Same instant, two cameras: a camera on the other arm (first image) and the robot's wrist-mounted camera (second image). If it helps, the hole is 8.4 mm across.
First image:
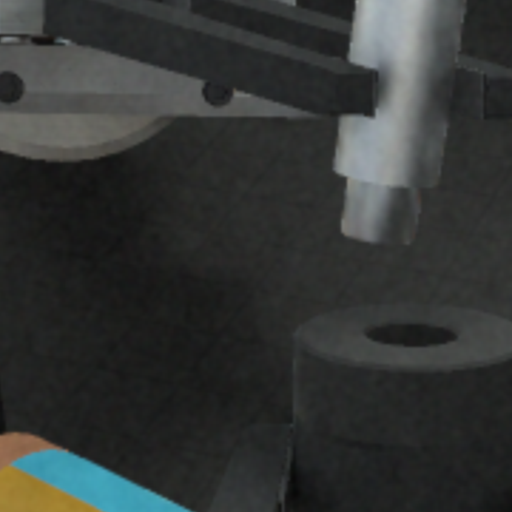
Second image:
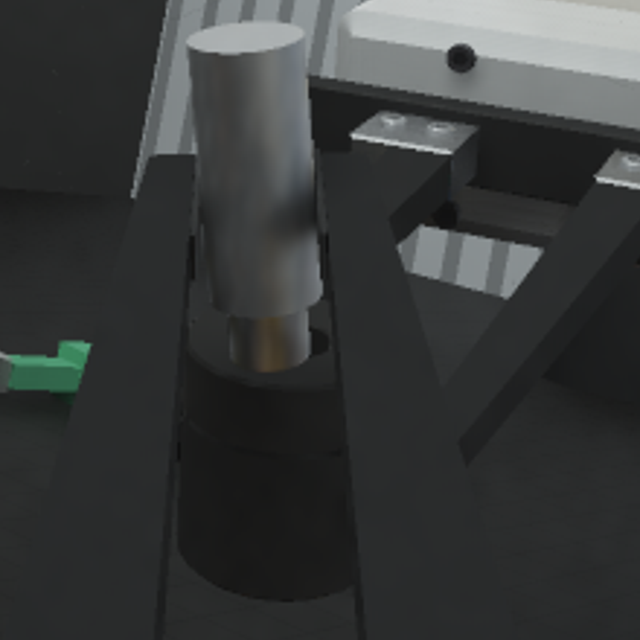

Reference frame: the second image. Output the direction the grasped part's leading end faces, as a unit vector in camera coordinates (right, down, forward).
[0.07, 0.97, 0.25]

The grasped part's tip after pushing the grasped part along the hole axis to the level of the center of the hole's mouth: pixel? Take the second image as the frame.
[268, 409]

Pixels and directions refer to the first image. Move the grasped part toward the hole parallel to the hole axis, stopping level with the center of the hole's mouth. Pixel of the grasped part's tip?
[376, 290]

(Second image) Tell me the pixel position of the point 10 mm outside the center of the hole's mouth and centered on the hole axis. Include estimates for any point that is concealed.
[295, 247]

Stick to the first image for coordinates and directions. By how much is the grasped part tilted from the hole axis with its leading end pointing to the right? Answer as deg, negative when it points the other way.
-7

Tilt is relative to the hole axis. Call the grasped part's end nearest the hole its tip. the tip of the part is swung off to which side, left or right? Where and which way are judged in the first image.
left

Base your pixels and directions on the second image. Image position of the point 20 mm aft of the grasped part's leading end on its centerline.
[254, 151]

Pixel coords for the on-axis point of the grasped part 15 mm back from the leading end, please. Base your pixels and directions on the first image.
[398, 86]

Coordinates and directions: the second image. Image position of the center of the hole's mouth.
[290, 338]

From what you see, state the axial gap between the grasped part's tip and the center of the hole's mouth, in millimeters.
5.5

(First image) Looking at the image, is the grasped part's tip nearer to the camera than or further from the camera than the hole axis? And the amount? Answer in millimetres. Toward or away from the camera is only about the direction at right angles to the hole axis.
15.2 mm further

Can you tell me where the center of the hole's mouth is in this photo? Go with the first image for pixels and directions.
[412, 332]

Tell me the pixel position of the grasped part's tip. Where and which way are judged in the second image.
[270, 355]

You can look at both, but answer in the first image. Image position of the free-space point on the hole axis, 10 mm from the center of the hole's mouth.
[414, 226]

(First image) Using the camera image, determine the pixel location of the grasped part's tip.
[377, 236]
